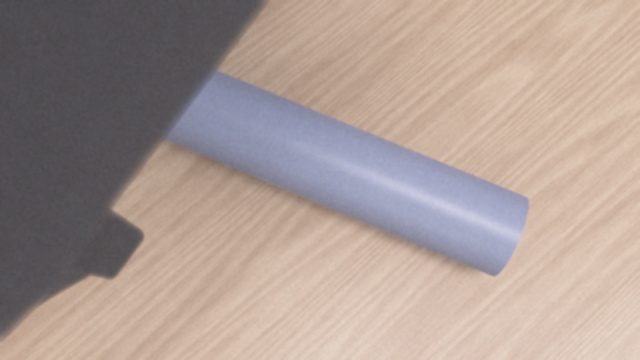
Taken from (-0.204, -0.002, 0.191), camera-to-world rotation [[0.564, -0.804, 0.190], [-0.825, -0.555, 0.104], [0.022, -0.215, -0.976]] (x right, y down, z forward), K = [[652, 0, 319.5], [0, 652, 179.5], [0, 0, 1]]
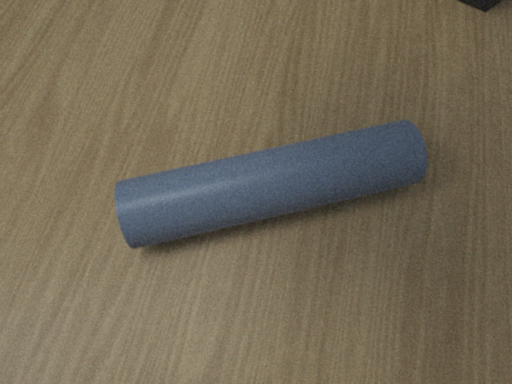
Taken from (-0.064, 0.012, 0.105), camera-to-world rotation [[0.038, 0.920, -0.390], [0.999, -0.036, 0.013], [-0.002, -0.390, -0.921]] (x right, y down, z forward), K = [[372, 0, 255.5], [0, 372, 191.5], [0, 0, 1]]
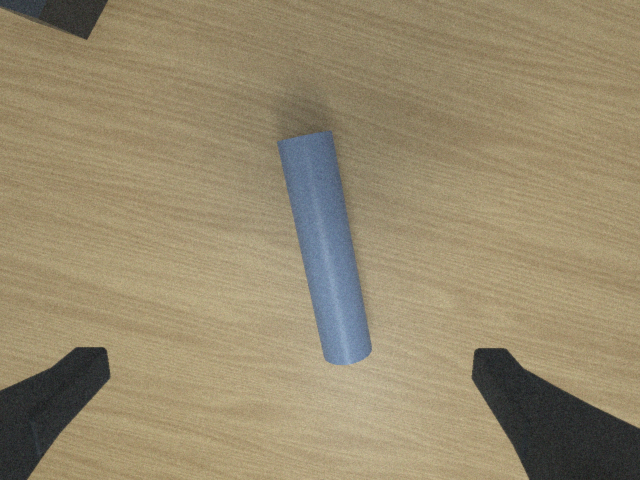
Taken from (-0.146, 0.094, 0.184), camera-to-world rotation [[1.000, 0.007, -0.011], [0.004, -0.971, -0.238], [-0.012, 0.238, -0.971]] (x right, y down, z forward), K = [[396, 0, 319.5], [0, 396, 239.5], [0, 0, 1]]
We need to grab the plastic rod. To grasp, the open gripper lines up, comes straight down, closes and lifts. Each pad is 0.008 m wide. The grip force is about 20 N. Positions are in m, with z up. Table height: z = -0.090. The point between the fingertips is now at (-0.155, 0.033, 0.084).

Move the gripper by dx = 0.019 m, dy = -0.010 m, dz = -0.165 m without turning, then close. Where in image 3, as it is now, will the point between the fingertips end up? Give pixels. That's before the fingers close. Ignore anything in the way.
(337, 248)

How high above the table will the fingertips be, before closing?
0.009 m

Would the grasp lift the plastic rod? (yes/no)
yes

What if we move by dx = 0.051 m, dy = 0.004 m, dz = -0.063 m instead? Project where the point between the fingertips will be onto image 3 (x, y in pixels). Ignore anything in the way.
(418, 278)

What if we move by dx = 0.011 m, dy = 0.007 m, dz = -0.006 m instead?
(329, 330)
